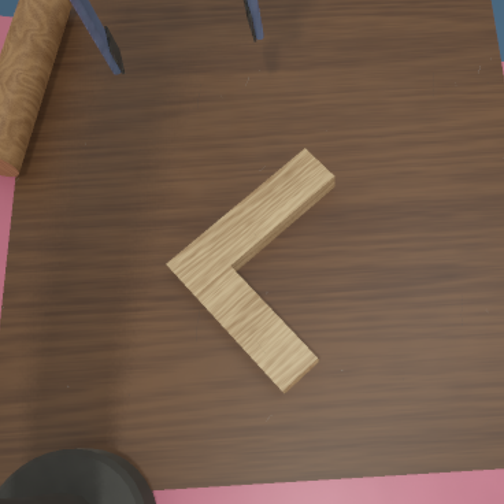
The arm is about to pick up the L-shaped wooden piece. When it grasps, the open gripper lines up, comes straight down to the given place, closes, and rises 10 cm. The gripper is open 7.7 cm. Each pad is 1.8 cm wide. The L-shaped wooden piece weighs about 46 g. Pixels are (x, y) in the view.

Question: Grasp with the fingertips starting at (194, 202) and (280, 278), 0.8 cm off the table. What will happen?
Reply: It's held firmly, and lifts cleanly.
